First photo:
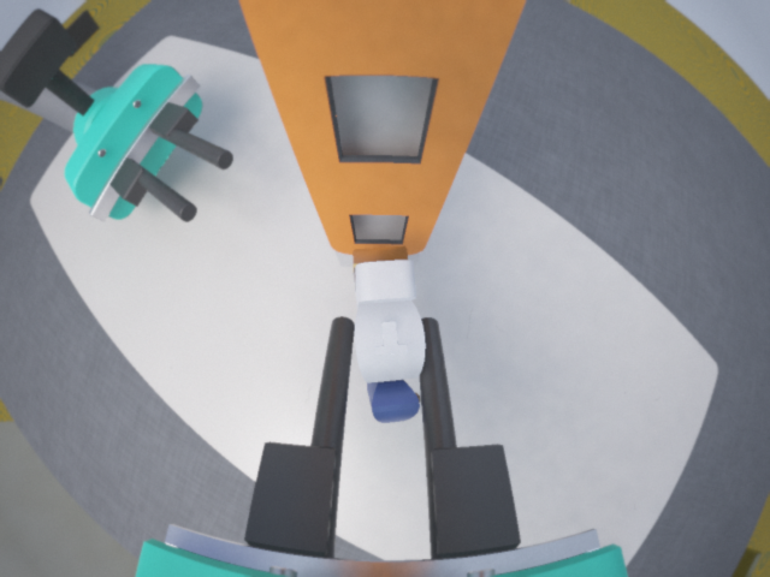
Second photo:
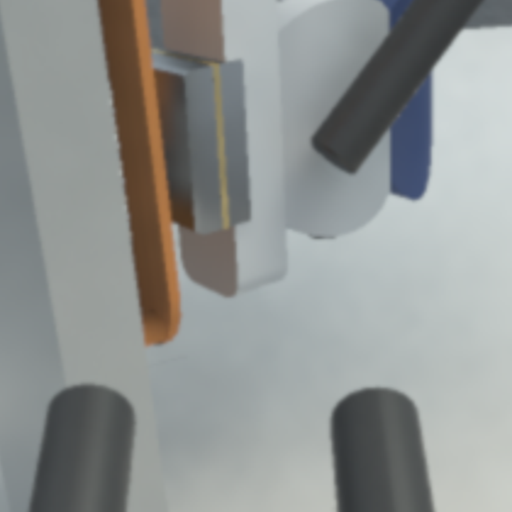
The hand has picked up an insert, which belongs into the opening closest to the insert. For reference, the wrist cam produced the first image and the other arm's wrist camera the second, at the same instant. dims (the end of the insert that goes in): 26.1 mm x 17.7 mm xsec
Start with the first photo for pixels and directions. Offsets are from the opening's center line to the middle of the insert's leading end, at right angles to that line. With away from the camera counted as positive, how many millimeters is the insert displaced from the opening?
1.9 mm

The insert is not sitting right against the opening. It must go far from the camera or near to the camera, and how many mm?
Near to the camera, by 1.9 mm.

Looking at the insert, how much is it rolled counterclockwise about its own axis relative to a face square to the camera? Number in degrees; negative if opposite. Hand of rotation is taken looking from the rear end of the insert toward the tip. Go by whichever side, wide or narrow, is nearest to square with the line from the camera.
-5

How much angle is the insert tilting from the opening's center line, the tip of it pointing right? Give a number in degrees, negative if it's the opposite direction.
-6

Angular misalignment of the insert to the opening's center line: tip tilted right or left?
left

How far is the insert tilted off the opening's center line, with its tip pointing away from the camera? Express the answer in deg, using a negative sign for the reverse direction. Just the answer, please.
-5

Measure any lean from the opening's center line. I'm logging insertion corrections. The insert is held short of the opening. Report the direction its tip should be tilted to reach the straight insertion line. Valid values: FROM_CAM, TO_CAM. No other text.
FROM_CAM

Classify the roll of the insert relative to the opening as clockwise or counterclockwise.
clockwise

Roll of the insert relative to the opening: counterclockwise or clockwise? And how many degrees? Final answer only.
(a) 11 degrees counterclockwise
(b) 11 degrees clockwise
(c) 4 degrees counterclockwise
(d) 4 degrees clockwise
d

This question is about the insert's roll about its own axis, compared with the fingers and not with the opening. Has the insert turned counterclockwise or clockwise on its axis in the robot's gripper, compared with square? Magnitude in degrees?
clockwise, 5 degrees
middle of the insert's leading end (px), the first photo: (377,256)
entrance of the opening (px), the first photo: (378,231)
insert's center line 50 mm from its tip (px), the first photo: (389,395)
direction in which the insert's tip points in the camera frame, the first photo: [-0.09, -0.99, 0.12]
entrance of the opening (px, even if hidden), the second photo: (105,148)
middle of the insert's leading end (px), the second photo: (159,145)
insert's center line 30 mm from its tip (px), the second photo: (304,109)
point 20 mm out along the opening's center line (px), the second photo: (216,116)
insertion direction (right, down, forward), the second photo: [-0.85, 0.31, -0.43]
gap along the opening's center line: 0.0091 m
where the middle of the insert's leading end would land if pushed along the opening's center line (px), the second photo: (108,160)
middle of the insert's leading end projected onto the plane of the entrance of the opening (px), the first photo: (377,232)

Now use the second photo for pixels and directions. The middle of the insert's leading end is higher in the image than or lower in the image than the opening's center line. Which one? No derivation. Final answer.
lower

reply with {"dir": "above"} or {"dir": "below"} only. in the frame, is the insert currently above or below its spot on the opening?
{"dir": "below"}
